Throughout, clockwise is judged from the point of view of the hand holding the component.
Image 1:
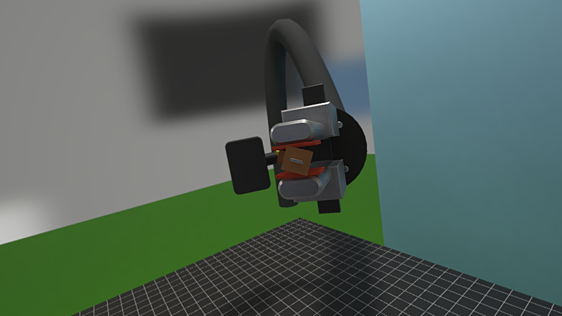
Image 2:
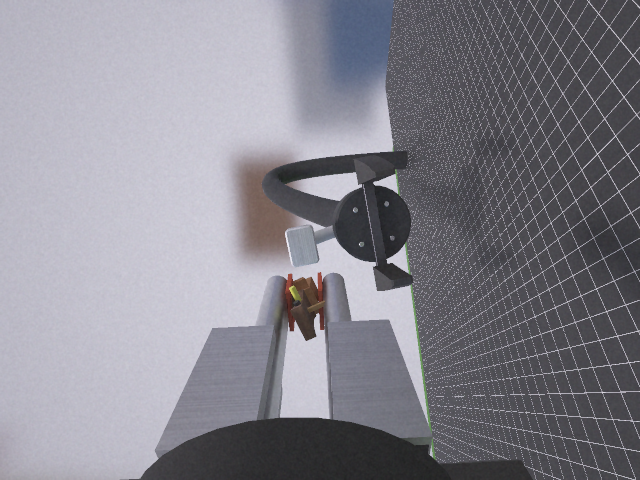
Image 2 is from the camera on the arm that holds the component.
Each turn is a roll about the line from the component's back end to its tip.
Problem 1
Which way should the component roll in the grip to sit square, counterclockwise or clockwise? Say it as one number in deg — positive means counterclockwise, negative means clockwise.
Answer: -22.3

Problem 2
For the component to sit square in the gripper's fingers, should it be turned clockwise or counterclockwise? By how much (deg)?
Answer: Clockwise, 22.3°
